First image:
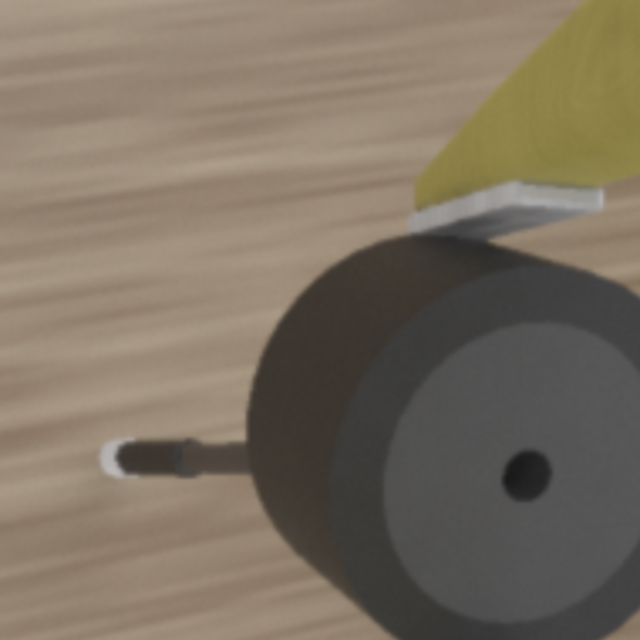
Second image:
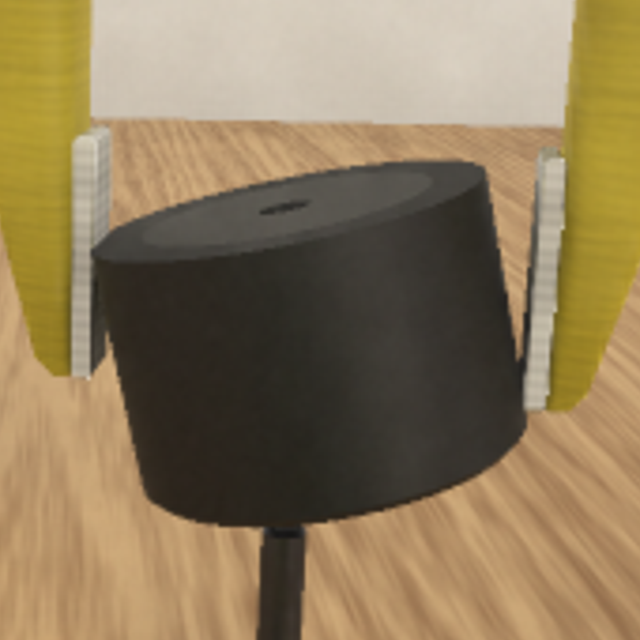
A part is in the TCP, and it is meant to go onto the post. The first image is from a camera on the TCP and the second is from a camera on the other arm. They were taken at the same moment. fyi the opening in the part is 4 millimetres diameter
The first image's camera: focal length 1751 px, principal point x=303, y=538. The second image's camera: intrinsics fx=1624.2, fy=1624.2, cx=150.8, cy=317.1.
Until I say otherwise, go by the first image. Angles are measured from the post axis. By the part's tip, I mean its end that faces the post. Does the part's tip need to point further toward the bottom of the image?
Yes
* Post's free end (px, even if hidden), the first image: x=390, y=459
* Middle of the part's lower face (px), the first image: x=418, y=416
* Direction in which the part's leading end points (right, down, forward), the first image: [-0.33, -0.28, 0.90]
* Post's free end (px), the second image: x=284, y=524
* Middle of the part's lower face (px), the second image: x=333, y=455
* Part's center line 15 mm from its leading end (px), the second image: x=298, y=275
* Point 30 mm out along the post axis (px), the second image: x=303, y=156
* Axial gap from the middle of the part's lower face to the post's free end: 6 mm
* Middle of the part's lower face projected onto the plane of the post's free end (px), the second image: x=329, y=527
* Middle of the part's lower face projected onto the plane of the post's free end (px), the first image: x=390, y=417
